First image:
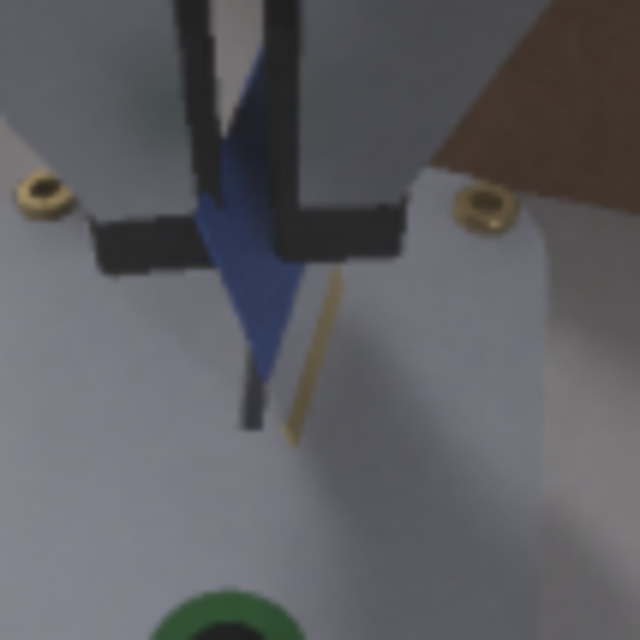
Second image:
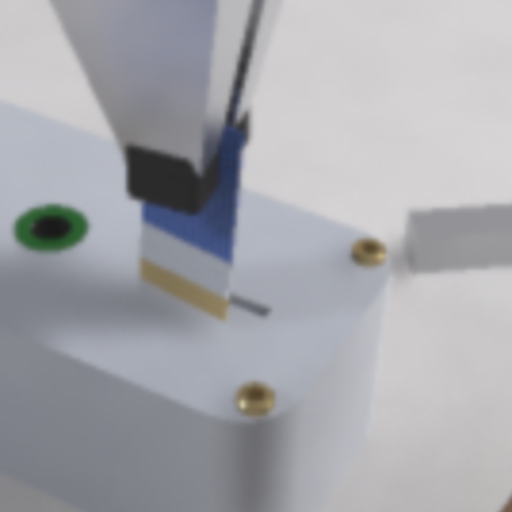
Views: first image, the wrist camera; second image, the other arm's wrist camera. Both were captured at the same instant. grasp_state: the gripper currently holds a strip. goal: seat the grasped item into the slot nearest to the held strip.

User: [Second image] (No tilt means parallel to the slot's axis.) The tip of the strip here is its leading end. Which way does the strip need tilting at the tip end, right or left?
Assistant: Right
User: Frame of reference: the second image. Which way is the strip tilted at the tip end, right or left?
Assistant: Left
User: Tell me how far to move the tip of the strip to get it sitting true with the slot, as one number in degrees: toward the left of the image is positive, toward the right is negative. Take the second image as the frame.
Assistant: -5°
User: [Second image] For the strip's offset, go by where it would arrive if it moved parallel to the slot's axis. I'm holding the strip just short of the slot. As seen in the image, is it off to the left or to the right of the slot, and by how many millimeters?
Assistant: To the left, 5.2 mm
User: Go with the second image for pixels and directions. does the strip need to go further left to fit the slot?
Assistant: no
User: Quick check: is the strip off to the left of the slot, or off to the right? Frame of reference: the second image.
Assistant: It's off to the left.
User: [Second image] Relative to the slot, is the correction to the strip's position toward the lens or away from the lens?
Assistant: Away from the lens
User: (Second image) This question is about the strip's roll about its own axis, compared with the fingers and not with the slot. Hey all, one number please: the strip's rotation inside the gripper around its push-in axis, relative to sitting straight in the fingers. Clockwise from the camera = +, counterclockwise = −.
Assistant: 17°
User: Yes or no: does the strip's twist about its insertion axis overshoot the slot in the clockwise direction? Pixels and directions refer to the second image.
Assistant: Yes
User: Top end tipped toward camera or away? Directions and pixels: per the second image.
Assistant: away
